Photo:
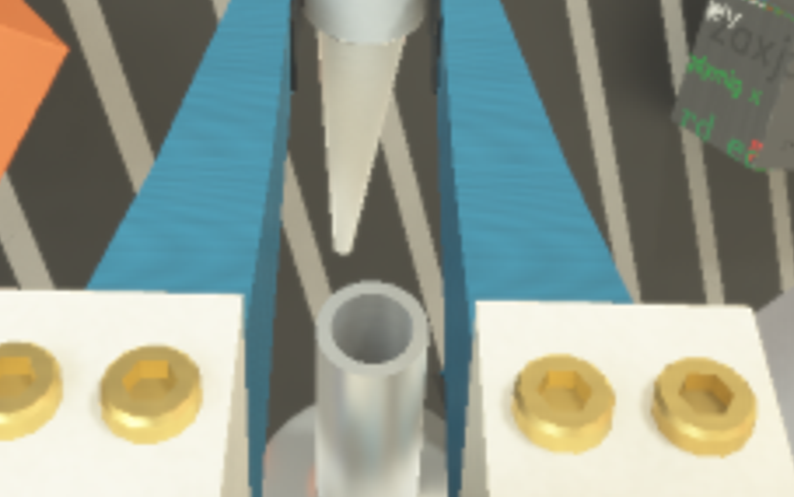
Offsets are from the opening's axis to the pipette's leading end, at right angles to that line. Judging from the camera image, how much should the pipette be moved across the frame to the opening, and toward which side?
4.0 mm toward the right

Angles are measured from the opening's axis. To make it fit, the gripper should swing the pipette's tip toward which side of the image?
Right

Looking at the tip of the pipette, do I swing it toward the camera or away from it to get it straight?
Away

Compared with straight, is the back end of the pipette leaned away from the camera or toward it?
Away from the camera

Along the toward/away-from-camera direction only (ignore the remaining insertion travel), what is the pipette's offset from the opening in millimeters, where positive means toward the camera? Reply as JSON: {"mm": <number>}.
{"mm": 3.2}
